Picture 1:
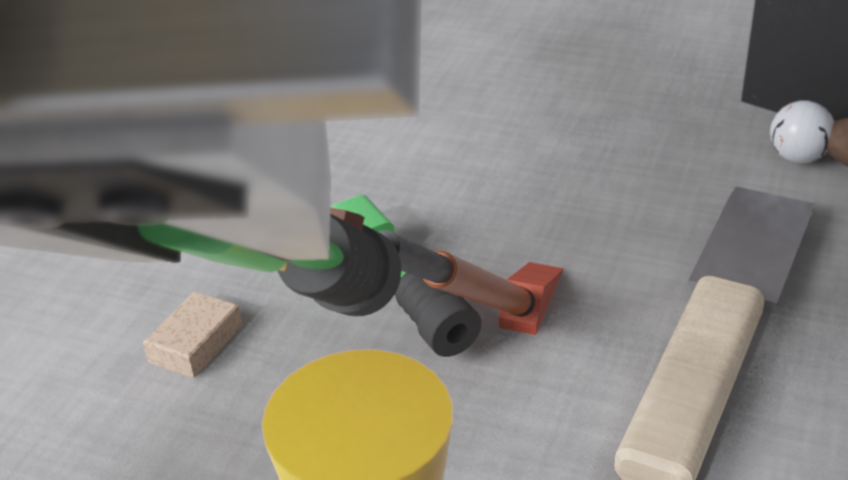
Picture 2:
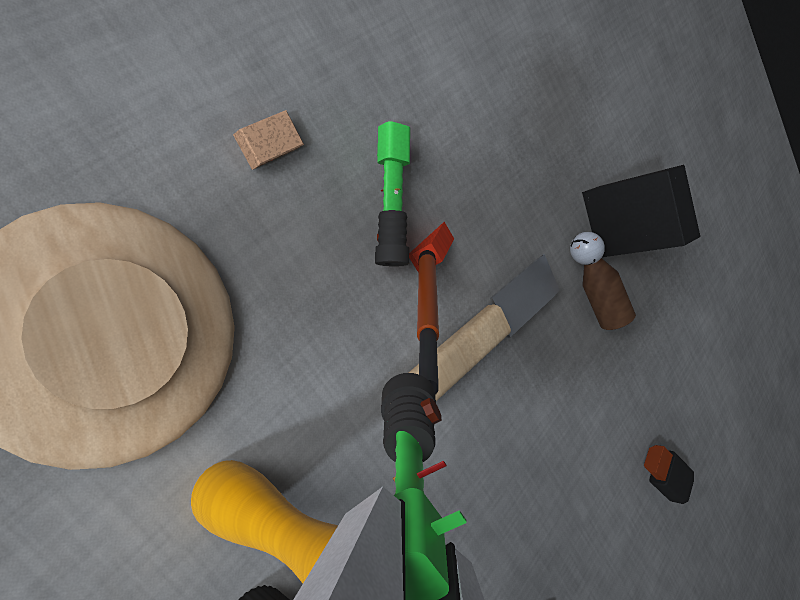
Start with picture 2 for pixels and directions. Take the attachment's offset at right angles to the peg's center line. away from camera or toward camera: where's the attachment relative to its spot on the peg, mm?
away from camera, 1 mm
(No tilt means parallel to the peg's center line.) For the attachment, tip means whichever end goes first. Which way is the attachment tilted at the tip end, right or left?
Left
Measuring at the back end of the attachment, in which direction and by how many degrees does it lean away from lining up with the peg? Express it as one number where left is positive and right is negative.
-2°
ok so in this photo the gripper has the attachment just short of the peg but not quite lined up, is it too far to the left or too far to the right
too far to the left
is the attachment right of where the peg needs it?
no
